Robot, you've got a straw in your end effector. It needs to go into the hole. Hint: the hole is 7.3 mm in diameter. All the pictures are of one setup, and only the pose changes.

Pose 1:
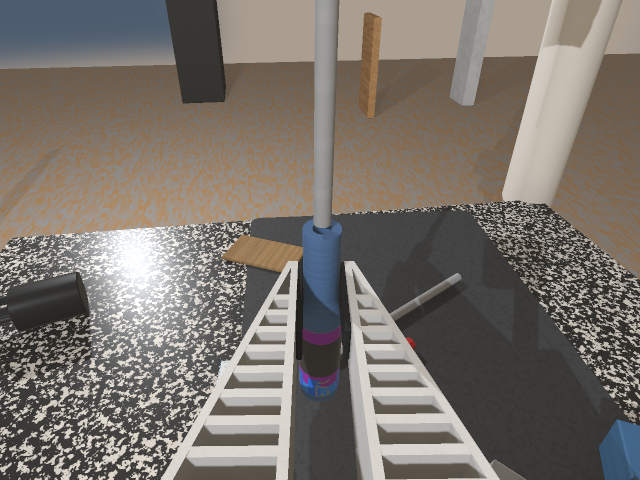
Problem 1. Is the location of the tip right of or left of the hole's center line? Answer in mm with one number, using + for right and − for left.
0.0
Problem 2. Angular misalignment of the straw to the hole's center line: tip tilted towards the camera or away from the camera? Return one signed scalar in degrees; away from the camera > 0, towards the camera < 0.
0
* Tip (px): [322, 222]
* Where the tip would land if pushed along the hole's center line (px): [322, 228]
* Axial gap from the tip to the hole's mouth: 2.4 mm

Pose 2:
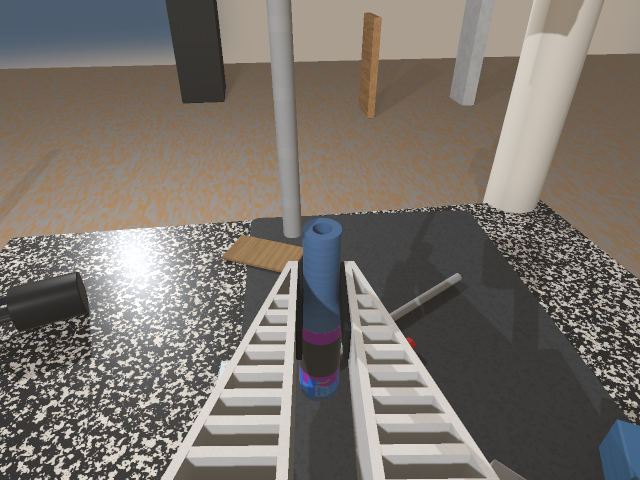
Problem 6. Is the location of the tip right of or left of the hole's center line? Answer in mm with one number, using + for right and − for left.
-10.4
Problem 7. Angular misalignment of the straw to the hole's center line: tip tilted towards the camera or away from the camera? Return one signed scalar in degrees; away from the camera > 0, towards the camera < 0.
-1
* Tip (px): [292, 232]
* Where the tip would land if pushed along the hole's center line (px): [292, 235]
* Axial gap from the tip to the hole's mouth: 1.0 mm

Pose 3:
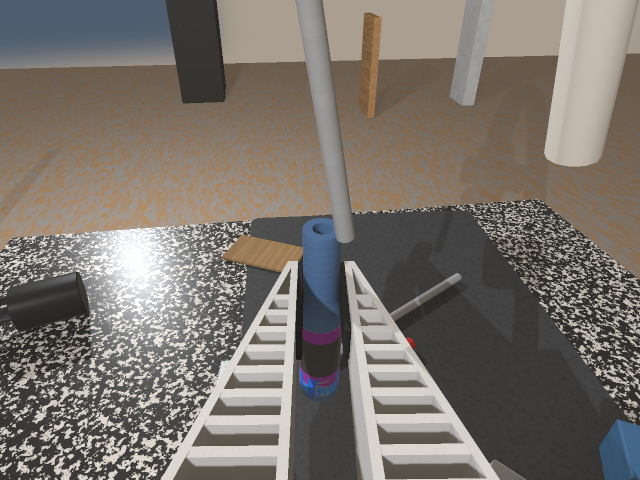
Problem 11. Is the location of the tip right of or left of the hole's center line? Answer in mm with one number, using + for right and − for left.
+8.2
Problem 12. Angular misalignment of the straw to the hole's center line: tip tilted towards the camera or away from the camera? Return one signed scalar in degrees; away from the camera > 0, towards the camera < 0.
+3
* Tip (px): [345, 236]
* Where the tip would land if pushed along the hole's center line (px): [345, 243]
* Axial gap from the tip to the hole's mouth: 2.8 mm

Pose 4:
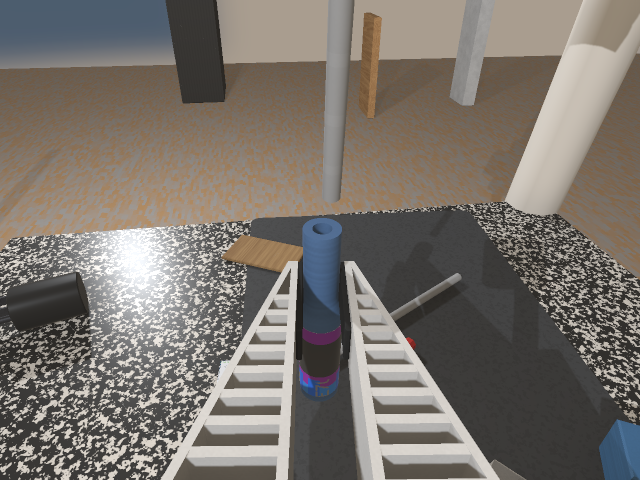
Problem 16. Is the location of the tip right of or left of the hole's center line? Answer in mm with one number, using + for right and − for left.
+2.8
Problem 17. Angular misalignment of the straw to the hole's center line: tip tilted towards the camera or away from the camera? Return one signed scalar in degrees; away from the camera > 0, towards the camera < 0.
+10
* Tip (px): [331, 196]
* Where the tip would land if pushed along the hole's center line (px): [330, 225]
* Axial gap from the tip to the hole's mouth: 12.1 mm
